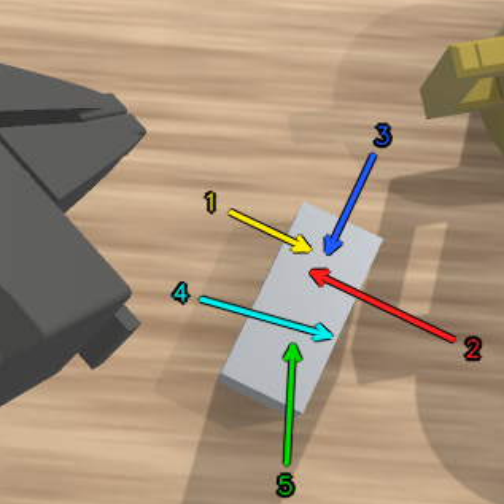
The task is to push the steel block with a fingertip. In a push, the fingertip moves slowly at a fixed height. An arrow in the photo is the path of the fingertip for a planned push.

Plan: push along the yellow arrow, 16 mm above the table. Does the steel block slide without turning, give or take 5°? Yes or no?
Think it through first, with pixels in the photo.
The push goes from (230, 212) to (308, 249).
In the photo, it goes mostly right.
The center of mass is at (297, 311).
The push's line passes above the center of mass.
Pushing right, above the center of mass, turns it clockwise.
Answer: No
